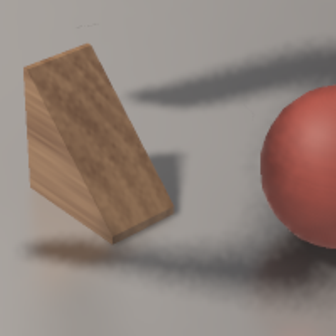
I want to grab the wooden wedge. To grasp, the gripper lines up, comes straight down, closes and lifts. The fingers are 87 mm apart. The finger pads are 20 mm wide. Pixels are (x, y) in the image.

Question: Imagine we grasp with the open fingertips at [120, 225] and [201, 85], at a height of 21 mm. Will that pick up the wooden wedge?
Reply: No
